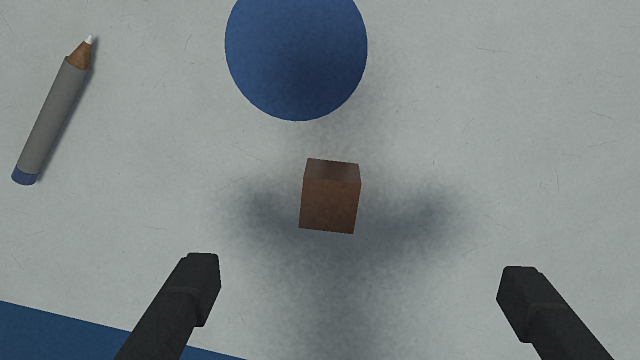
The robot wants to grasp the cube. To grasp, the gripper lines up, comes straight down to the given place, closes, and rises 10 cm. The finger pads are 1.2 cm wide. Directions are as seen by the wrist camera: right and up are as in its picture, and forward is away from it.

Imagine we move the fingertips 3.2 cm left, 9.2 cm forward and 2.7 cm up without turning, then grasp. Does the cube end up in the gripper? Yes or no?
Yes

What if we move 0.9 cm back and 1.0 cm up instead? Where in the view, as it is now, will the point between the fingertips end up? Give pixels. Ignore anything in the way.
(361, 251)

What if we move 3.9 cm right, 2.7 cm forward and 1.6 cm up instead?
(446, 219)
